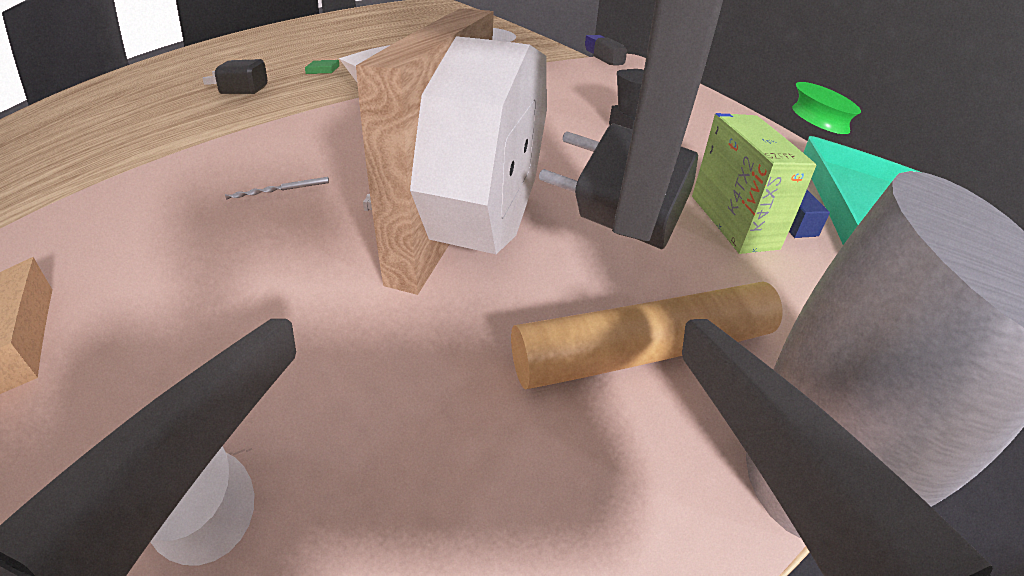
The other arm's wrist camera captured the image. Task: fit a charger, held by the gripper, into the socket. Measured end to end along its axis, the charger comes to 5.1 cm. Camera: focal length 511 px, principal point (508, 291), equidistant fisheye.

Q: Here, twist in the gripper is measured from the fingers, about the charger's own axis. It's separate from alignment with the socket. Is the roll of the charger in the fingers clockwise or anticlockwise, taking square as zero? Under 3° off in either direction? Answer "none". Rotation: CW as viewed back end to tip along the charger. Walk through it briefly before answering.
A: Across its tip, its midline runs from (538, 178) to (566, 132)
Square in the fingers, that would run from (537, 166) to (567, 144)
So it's rolled about 29° anticlockwise
Answer: anticlockwise
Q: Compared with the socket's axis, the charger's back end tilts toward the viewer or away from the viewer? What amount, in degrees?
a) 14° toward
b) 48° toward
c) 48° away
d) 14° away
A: a
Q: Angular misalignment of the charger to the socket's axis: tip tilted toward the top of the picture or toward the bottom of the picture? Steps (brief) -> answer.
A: Tip at (553, 154)
50 mm back along its center line: (679, 201)
If it were straight, that would be at (684, 183)
The difference has a component of 17.7 px toward the bottom of the picture
At about 2.79 px/mm, that's 17.7 / 2.79 = 6.3 mm
Its back end leans asin(6.3 / 50) = 7° that way, so its tip points toward the top of the picture
Answer: up
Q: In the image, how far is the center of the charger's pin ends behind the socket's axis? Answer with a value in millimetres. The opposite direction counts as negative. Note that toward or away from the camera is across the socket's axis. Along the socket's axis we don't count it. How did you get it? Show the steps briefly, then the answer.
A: Tip at (553, 154), socket at (519, 156)
Gap along the axis ≈ 11.3 mm
Pushed straight in, it lands at (523, 149)
Its miss has a component of 3.1 px away from the viewer
Scale that way ≈ 0.56 px/mm
Offset = 3.1 / 0.56 = 5.5 mm
Answer: 5.5
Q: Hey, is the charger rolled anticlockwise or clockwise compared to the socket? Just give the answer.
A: anticlockwise
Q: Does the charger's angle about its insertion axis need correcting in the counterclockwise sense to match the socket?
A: No.
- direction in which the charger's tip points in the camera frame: [-0.84, -0.40, 0.37]
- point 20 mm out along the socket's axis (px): (572, 166)
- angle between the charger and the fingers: 88°
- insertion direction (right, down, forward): [-0.96, -0.23, 0.18]
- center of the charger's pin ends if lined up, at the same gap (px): (549, 162)
